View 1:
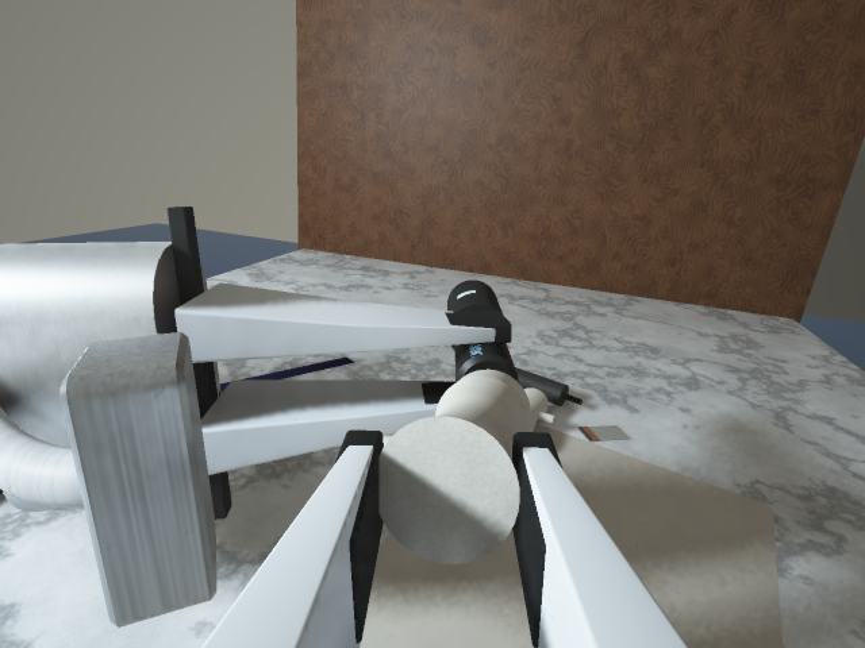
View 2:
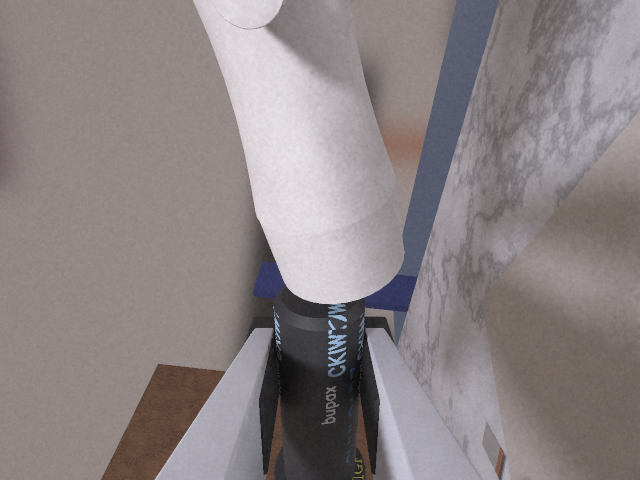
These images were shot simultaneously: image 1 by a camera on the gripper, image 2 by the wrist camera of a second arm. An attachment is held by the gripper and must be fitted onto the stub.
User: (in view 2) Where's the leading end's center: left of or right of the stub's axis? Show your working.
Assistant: Leading end at (341, 258), stub at (319, 294)
Gap along the axis ≈ 10.3 mm
Pushed straight on, it lands at (340, 295)
Its miss has a component of 21.0 px right
Scale that way ≈ 4.06 px/mm
Offset = 21.0 / 4.06 = 5.2 mm
So: Right
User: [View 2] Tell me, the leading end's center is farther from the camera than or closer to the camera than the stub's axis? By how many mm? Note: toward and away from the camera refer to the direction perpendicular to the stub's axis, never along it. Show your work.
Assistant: View 2: leading end at (341, 258), stub at (319, 294)
View 1: leading end at (488, 411), stub at (487, 385)
Let g be the gap along the axis, d the offset away from view 2's camera, and s the offset to the right in view 2
s ≈ 5.2 mm
In view 2 it looks 8.3 mm out along the axis: 0.83 g + 0.56 d - 0.02 s = 8.3
In view 1 it looks -1.4 mm across the axis (right is positive): 0.97 d - 0.23 s = -1.4
Solving: g = 10.3 mm, d = -0.2 mm
So: 0.2 mm closer
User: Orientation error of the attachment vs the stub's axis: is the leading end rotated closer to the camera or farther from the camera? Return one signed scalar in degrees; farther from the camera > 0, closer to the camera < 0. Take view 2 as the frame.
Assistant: 12
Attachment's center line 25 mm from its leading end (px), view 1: (478, 428)
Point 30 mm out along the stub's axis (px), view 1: (494, 423)
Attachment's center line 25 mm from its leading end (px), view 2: (316, 162)
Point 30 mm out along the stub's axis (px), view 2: (319, 175)
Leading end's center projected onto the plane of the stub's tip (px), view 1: (486, 398)
